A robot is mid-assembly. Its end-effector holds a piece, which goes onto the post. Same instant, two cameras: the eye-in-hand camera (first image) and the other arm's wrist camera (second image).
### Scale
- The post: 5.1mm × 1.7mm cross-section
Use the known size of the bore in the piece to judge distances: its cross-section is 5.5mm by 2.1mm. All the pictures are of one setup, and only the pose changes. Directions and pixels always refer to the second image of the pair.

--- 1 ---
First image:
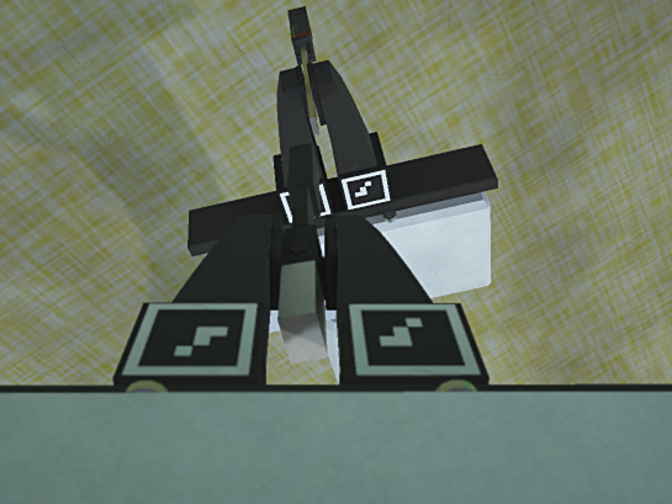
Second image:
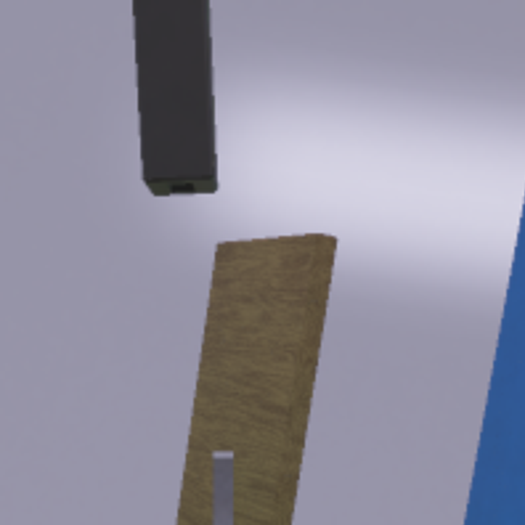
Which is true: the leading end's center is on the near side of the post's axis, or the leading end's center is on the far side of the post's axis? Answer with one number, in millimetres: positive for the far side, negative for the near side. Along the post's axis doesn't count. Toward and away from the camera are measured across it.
2.2

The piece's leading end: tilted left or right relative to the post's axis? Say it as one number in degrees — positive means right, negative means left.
2.7

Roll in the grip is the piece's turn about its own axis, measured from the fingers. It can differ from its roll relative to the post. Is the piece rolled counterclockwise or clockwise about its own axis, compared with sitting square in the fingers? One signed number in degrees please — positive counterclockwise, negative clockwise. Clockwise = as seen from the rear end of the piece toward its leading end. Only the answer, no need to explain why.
12.0

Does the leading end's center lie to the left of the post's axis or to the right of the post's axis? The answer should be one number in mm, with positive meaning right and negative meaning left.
-3.5
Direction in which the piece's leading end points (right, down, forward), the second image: [0.05, 0.98, 0.18]
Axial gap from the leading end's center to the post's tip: 22.1 mm

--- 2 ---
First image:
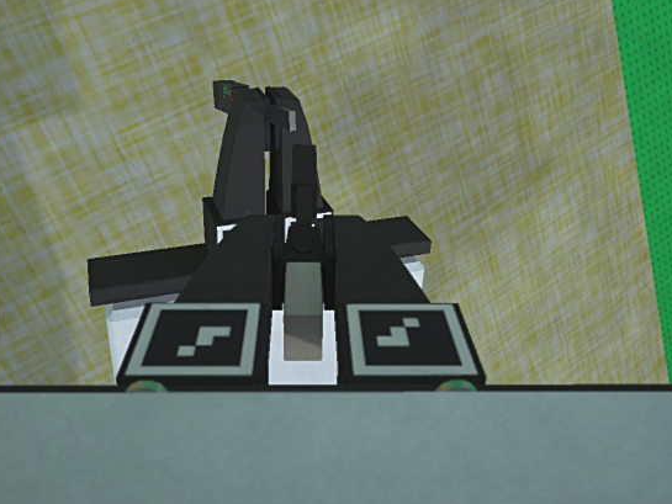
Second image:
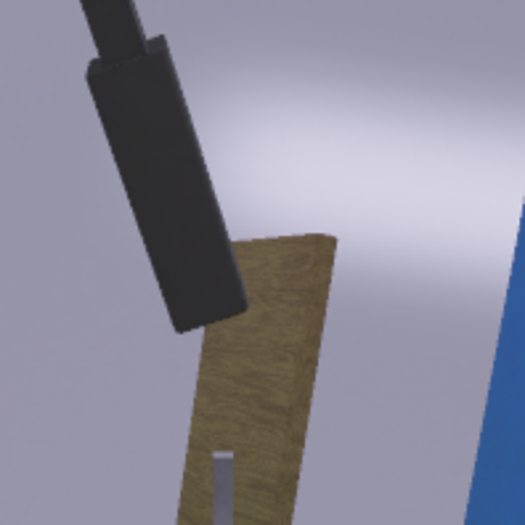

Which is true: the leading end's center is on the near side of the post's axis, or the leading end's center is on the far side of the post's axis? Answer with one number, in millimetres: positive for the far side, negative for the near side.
-8.4

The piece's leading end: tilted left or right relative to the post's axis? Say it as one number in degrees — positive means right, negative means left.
18.1

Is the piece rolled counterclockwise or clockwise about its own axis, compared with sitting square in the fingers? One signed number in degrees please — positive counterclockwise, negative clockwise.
0.0

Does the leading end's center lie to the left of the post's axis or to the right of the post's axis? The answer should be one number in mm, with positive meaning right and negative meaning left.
-1.0
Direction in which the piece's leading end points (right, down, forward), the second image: [0.31, 0.82, 0.48]
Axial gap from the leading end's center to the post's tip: 12.2 mm

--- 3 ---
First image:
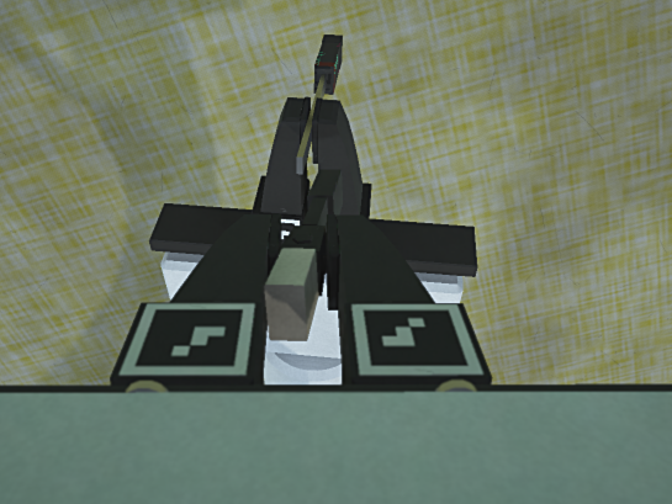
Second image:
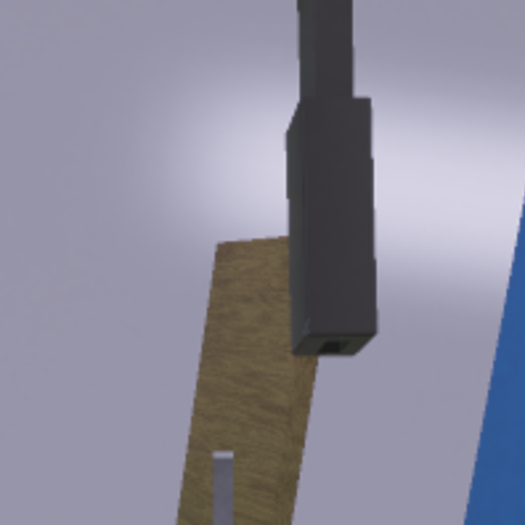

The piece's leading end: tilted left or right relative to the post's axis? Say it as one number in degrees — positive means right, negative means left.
2.1

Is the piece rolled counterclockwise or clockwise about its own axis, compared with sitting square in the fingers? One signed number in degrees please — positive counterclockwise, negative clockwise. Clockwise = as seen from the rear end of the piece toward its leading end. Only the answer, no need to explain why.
4.0

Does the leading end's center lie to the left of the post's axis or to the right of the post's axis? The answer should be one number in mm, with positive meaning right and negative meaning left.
9.2
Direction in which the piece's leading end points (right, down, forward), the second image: [0.03, 1.00, 0.02]
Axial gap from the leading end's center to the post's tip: 9.0 mm

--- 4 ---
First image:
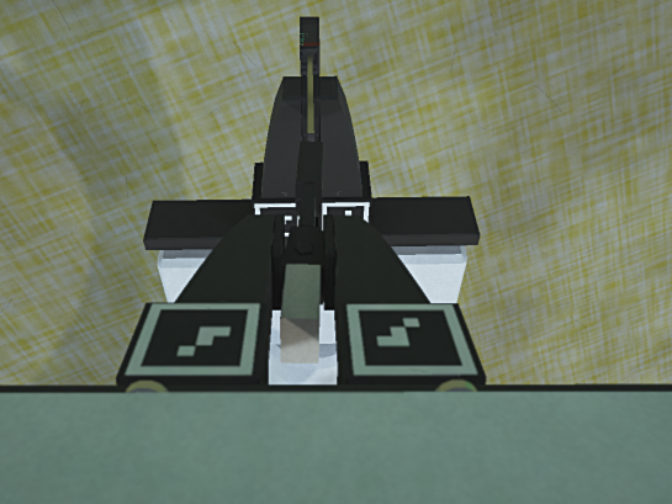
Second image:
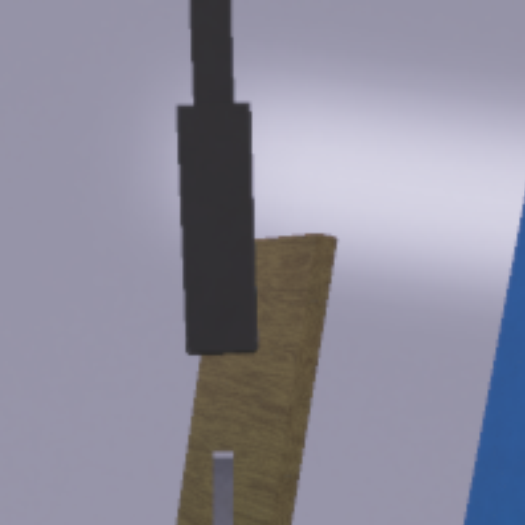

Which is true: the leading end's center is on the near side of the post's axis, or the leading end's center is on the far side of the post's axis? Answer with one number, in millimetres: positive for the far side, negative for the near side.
0.0

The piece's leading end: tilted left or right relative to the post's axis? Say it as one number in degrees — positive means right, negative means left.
2.1

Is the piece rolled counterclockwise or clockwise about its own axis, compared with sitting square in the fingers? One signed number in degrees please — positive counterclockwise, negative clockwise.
0.0

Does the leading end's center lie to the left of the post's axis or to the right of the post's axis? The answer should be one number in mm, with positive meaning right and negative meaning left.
0.0
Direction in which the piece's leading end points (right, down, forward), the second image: [0.04, 0.97, 0.24]
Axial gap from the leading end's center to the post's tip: 8.6 mm

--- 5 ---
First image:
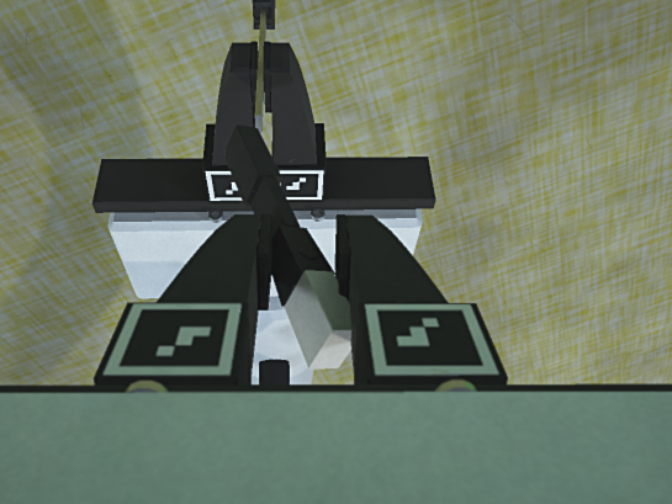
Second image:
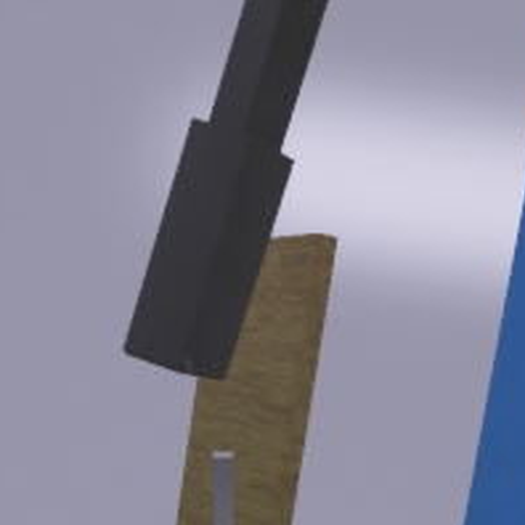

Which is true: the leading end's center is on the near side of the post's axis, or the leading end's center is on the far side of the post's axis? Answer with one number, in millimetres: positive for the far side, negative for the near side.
0.1

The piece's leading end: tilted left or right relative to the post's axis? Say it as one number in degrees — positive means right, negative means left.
-17.8

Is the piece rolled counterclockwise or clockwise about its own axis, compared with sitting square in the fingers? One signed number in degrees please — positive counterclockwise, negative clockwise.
-24.6

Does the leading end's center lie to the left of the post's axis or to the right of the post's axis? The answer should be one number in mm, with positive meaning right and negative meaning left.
-4.2
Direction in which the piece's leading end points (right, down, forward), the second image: [-0.31, 0.93, 0.22]
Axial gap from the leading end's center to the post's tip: 7.3 mm

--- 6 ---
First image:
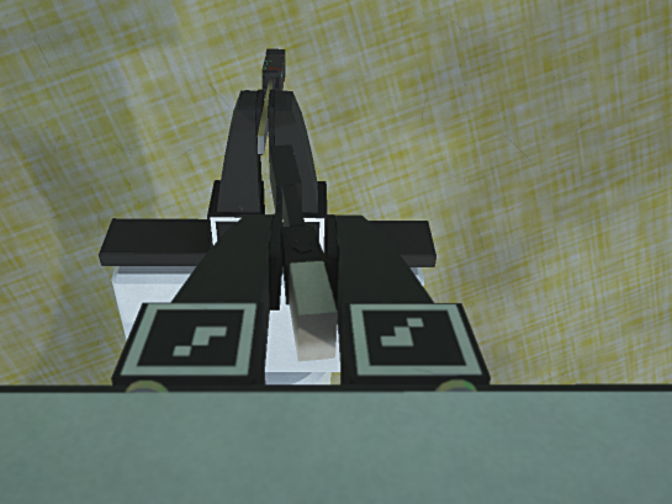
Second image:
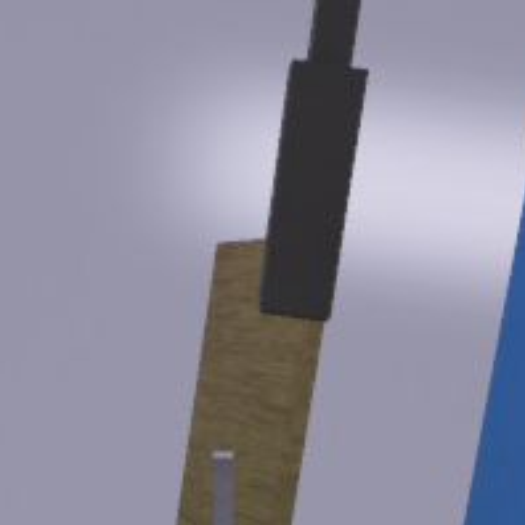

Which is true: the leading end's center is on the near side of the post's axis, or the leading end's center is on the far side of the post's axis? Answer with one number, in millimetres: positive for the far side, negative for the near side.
0.2

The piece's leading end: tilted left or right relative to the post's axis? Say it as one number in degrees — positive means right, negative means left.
-7.7

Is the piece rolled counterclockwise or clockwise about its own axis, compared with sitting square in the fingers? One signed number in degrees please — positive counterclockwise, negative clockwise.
-0.4

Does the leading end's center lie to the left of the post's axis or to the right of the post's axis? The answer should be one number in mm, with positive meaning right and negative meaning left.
5.7
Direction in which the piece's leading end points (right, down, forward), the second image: [-0.13, 0.94, 0.32]
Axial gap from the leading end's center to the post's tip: 11.9 mm
